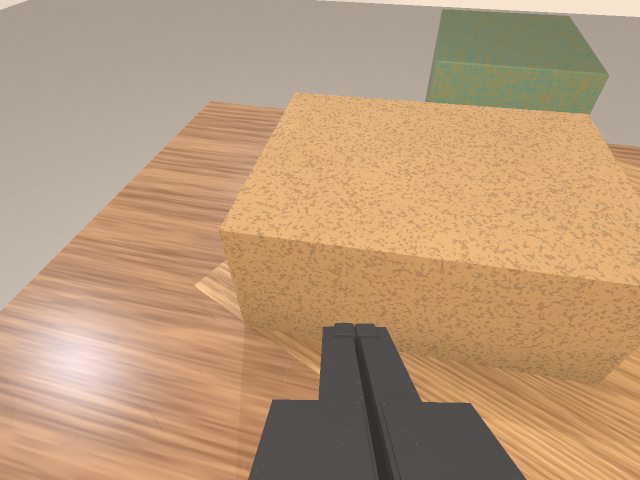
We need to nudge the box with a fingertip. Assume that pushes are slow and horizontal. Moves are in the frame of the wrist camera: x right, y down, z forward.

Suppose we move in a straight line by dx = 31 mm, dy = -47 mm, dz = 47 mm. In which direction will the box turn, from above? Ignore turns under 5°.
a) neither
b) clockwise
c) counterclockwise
a

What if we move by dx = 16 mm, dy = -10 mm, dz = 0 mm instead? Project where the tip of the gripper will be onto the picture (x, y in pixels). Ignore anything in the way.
(394, 321)

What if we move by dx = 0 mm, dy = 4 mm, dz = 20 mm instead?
(350, 342)

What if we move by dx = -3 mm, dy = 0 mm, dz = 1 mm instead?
(347, 345)

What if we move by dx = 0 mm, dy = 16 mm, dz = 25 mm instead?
(349, 365)
